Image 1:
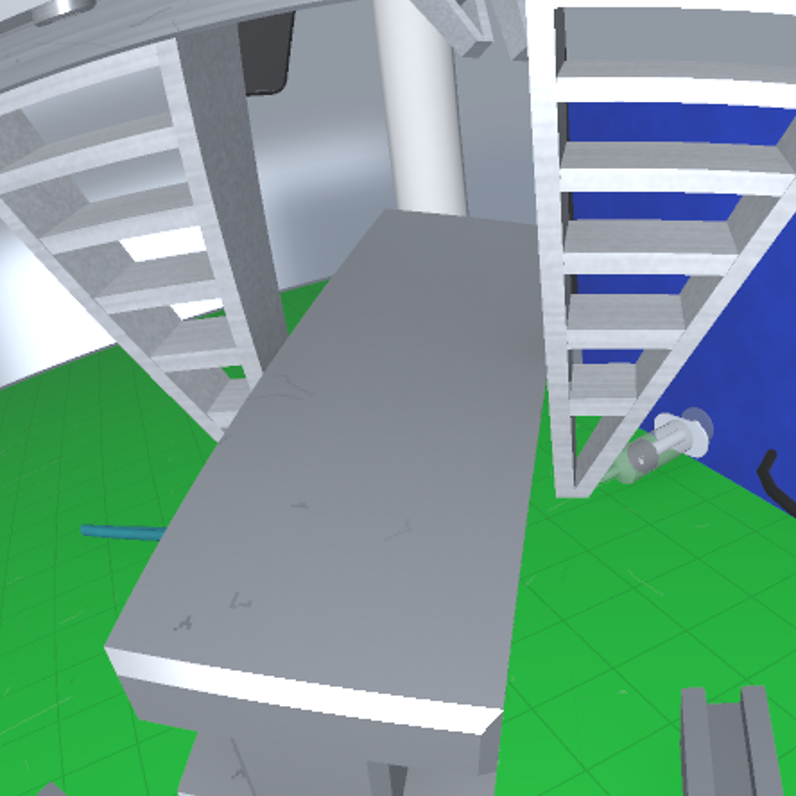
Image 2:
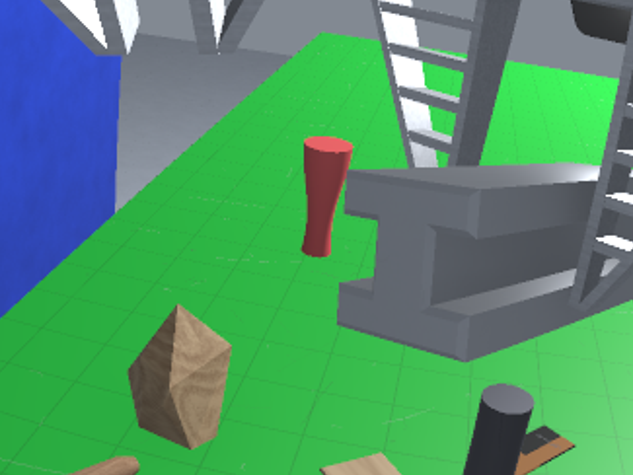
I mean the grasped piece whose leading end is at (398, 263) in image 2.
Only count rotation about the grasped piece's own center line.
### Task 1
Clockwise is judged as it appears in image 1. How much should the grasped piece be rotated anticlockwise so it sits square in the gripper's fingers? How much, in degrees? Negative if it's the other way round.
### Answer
+10.2
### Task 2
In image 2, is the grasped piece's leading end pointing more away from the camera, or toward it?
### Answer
toward
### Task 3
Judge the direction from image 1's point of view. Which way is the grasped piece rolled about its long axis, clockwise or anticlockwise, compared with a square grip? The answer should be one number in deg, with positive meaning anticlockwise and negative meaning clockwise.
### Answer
-10.2
